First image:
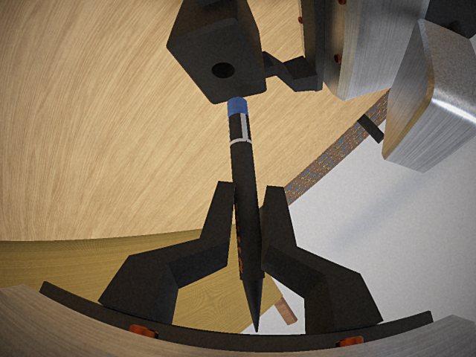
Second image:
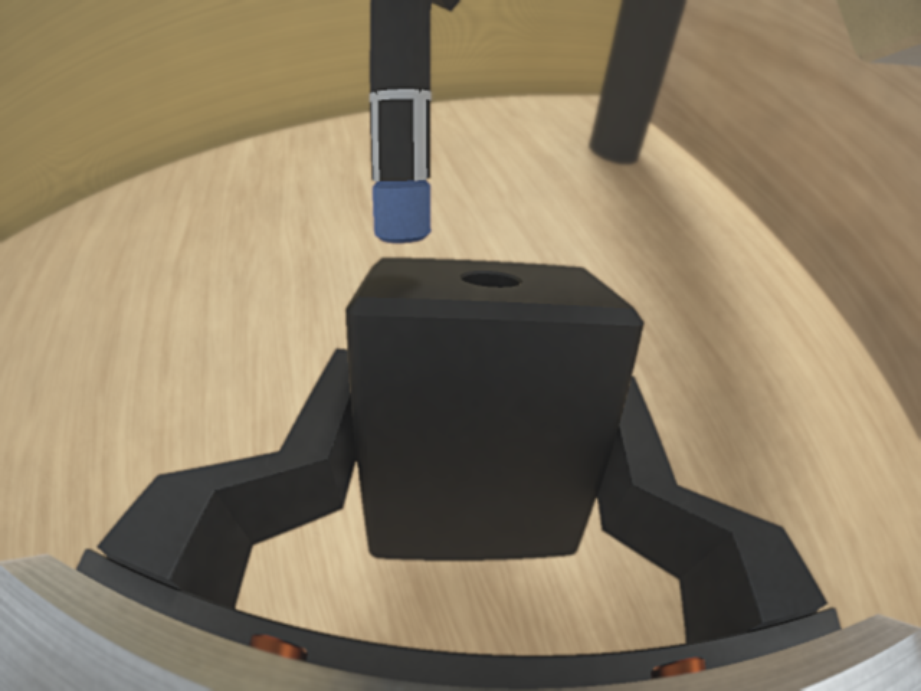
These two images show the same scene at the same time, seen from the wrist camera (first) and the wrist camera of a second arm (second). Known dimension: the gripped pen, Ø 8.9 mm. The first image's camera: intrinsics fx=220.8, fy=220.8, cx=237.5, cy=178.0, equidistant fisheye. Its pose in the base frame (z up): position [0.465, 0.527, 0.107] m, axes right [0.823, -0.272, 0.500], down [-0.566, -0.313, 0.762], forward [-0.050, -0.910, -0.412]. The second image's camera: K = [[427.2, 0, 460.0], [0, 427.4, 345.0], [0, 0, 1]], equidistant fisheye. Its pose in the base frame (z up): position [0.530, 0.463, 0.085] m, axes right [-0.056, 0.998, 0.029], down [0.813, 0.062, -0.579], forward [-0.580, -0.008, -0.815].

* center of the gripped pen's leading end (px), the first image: (236, 101)
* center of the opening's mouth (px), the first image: (223, 71)
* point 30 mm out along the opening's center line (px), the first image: (221, 131)
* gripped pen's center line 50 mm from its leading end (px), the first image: (247, 215)
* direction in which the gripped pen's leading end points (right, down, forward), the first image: [-0.08, -0.95, 0.30]
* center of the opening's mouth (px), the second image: (491, 278)
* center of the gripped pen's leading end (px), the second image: (402, 238)
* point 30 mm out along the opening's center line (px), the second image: (504, 91)
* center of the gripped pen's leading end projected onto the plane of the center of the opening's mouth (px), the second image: (402, 276)
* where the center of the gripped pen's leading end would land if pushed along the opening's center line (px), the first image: (236, 91)
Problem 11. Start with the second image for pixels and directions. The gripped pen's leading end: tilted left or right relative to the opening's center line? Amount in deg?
right, 3°
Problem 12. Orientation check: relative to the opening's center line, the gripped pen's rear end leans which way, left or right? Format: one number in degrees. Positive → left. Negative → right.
3
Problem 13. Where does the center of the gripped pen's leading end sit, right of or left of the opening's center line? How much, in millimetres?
left, 14.3 mm
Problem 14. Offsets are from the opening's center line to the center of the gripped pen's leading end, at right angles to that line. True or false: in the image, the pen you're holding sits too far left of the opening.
True
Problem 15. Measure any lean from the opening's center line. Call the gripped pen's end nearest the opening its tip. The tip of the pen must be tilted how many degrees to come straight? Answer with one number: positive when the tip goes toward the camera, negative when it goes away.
+3°
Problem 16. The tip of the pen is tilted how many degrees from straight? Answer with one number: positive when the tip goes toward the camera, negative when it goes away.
-3°
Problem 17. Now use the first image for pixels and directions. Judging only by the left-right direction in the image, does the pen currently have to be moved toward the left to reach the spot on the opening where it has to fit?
Yes
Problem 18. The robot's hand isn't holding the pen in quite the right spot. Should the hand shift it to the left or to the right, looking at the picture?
It should shift it to the left.
